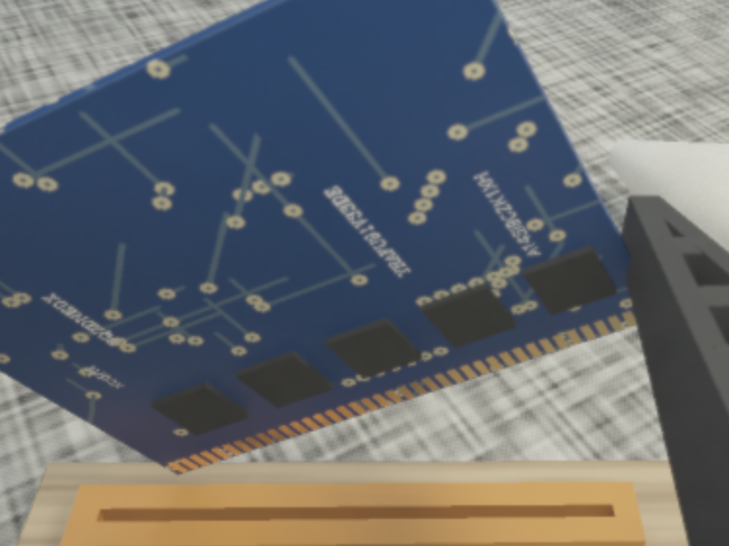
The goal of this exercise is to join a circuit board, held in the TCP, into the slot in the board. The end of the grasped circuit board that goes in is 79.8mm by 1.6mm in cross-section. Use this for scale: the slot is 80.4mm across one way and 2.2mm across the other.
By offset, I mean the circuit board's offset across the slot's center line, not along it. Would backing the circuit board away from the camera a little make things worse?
Yes
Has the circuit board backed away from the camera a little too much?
Yes
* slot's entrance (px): [362, 512]
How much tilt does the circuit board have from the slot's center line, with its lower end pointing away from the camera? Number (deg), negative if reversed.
9.7
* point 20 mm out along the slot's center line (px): [362, 433]
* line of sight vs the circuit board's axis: 39.6°
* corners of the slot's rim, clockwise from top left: [108, 508], [605, 504], [607, 516], [104, 521]
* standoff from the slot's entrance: 0.022 m
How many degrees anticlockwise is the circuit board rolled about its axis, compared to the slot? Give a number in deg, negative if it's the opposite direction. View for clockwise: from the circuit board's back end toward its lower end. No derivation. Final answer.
0.3
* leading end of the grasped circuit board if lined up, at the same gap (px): [362, 426]
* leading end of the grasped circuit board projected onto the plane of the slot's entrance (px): [397, 484]
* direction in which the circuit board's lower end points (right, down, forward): [0.42, 0.61, 0.67]
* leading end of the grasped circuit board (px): [401, 398]
